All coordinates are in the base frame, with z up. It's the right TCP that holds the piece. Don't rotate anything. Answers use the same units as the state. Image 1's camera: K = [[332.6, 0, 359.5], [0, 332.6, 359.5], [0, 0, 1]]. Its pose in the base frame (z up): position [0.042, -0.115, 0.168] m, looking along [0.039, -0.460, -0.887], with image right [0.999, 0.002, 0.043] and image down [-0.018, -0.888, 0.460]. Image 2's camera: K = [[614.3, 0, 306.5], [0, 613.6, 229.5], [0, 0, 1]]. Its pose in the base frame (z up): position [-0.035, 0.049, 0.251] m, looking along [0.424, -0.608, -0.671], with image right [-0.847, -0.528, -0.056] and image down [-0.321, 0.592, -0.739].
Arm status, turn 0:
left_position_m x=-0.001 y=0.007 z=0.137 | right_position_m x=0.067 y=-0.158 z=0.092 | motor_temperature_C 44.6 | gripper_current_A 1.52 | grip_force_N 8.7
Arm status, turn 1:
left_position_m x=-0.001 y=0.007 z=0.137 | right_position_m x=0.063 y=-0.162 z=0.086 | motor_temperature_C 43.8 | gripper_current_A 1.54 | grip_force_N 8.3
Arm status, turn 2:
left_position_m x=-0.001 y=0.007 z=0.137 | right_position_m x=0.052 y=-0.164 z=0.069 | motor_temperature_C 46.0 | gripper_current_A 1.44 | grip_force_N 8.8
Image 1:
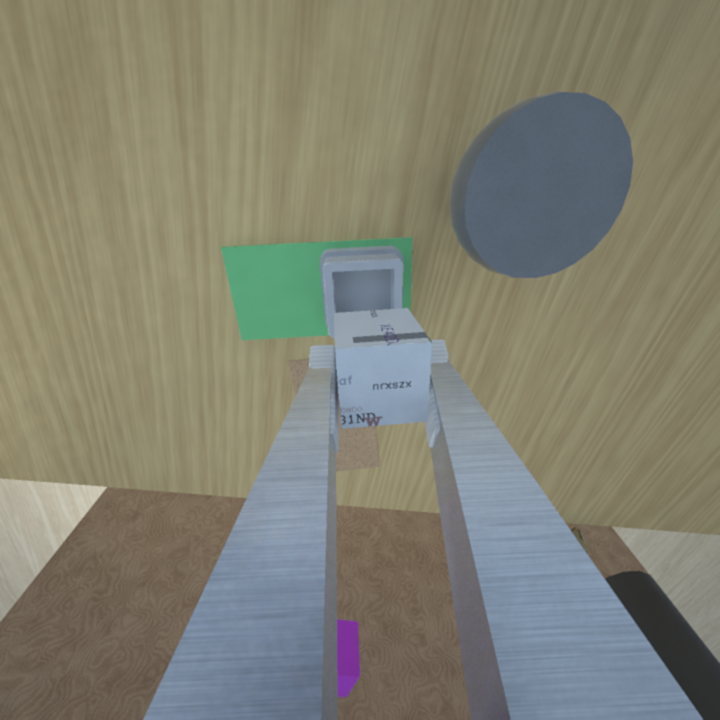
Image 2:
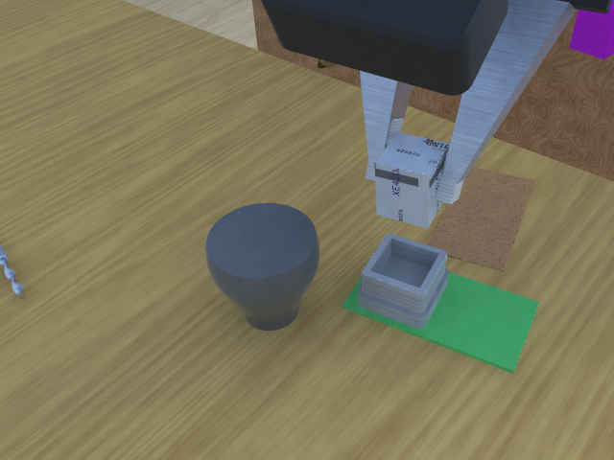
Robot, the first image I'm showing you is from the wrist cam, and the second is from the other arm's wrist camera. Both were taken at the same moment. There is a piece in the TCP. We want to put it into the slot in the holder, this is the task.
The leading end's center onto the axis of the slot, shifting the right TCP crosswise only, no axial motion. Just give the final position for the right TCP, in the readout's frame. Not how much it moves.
x=0.051 y=-0.158 z=0.069

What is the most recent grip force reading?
8.8 N

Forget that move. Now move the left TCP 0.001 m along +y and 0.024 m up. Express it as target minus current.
x=0.000 y=0.001 z=0.024
